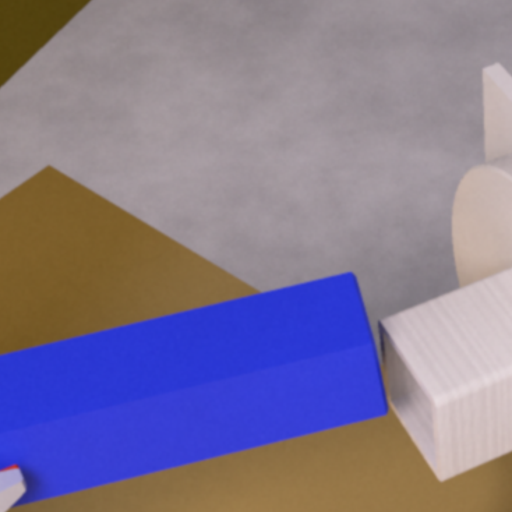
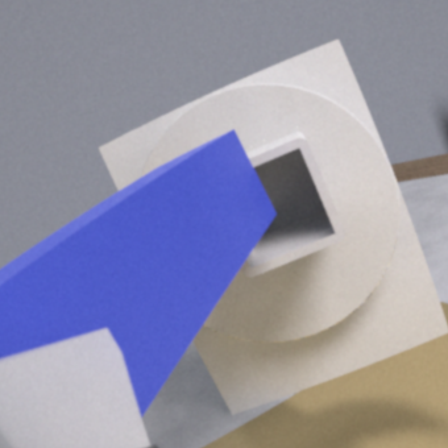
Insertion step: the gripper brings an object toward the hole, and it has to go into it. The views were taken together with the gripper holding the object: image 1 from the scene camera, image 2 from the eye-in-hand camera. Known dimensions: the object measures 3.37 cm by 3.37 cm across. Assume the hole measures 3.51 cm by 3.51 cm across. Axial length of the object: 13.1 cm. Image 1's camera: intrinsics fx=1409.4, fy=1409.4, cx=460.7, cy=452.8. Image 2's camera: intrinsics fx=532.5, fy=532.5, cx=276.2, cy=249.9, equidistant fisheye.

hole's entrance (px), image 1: (410, 401)
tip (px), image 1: (372, 342)
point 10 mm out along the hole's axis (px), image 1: (382, 413)
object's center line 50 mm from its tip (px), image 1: (221, 379)
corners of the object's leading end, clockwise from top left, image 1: (356, 275), (375, 342), (388, 408), (370, 342)
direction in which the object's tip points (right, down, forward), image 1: [0.97, -0.24, 0.08]
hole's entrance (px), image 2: (274, 209)
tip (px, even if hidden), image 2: (216, 188)
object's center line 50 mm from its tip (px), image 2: (160, 240)
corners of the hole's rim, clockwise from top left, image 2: (212, 185), (299, 147), (335, 233), (250, 268)
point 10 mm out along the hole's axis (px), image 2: (273, 214)
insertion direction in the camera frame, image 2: [0.02, -0.26, 0.97]
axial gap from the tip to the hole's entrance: 4.6 mm
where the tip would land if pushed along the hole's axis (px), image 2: (218, 187)
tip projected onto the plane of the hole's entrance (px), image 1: (385, 337)

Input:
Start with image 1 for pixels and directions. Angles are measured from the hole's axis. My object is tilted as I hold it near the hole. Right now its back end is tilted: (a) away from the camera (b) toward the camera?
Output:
a

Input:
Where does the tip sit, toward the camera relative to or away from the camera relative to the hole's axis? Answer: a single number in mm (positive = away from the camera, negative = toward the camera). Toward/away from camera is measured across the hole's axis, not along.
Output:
-2.0

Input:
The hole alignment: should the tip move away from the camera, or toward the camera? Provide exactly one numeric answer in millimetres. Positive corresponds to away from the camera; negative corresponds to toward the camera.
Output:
2.0

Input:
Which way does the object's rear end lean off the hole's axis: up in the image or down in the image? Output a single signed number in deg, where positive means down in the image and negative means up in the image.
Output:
-9

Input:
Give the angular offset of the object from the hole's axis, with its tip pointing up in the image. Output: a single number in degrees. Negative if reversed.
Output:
-9

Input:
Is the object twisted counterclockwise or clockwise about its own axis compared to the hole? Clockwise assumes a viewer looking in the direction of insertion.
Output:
counterclockwise

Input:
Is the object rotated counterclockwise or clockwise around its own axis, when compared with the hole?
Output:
counterclockwise

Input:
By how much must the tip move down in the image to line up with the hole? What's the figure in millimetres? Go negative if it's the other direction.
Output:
22.4

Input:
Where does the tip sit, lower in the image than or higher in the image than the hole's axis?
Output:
higher

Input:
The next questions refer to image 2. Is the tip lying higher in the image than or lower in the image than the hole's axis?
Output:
higher

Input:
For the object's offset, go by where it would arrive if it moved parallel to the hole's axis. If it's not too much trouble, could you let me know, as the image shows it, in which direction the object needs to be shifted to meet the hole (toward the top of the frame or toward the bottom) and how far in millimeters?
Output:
Toward the bottom of the frame, 8.4 mm
